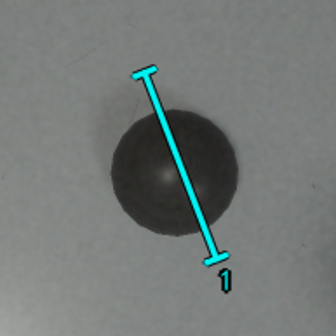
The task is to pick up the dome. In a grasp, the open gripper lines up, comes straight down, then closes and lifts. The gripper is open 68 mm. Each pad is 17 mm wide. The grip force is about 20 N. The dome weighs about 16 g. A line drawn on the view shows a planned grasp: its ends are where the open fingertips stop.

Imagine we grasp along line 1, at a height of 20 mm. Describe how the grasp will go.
It slips out of the fingers as they lift.
